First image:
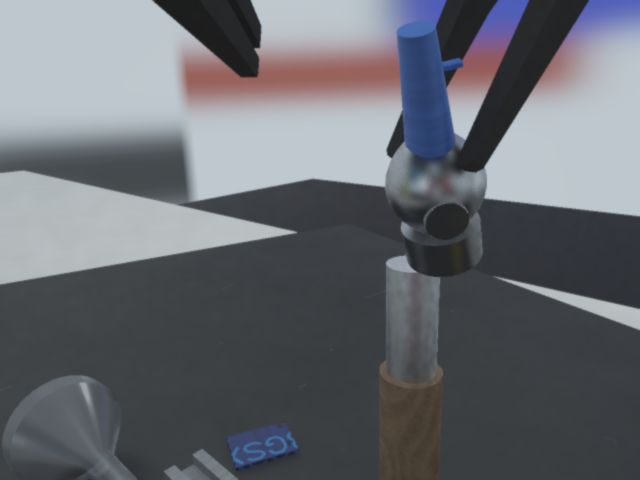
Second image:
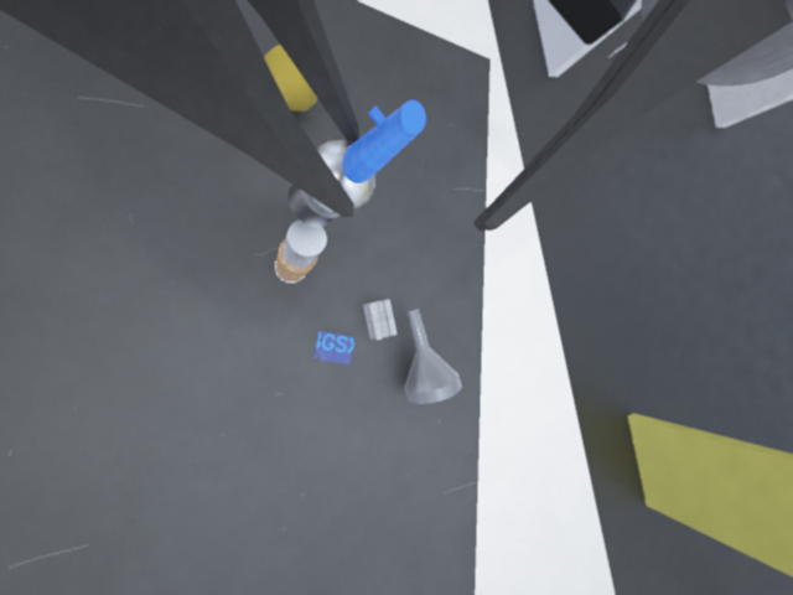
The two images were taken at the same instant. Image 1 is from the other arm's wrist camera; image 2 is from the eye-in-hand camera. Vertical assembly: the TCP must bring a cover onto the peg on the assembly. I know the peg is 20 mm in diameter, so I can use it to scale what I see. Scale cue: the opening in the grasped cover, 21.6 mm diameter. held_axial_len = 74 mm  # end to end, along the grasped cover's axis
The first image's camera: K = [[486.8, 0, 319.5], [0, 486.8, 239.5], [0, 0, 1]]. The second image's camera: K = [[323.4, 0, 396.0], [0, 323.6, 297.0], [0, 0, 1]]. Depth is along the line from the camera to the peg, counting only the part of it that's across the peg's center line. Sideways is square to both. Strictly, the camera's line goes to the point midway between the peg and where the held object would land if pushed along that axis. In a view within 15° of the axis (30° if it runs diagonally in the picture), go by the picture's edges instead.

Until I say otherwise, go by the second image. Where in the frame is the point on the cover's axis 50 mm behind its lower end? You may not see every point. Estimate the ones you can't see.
(371, 153)
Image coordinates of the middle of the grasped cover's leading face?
(311, 203)
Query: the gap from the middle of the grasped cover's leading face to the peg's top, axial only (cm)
0.80 cm
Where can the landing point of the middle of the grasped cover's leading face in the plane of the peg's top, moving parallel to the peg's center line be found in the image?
(309, 208)
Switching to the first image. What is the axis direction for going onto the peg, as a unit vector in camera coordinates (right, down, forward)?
[0.03, 0.96, 0.28]
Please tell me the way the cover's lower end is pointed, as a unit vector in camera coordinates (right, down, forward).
[0.24, 0.81, 0.54]
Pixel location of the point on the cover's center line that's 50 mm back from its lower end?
(426, 116)
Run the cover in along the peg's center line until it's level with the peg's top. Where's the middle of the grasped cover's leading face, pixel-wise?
(442, 275)
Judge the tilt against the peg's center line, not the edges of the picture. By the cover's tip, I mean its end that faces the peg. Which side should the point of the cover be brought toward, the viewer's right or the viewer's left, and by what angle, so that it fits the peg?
The viewer's left, 7.8°
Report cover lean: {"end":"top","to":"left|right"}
{"end":"top","to":"left"}
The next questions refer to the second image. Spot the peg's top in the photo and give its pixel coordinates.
(307, 237)
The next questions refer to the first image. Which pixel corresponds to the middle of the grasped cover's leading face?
(443, 253)
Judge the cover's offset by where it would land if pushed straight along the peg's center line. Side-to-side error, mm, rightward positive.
10.6 mm
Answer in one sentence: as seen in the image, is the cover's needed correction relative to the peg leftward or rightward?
Its needed correction is leftward.
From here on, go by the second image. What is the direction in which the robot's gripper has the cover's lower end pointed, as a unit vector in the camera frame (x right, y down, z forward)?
[-0.66, 0.19, 0.72]
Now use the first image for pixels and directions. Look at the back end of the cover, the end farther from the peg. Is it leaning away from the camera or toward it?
Toward it
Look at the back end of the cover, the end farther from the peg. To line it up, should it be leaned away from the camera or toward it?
Away
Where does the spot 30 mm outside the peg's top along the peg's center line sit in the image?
(414, 184)
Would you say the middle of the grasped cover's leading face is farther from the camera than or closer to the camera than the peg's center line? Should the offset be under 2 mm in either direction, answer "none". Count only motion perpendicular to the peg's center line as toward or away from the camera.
closer
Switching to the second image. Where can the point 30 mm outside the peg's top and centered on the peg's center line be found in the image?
(315, 221)
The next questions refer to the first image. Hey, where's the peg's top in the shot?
(413, 263)
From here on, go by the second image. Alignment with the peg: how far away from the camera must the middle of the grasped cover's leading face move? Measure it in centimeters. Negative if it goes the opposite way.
-1.50
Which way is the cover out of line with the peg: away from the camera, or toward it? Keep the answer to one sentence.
It is out of line away from the camera.
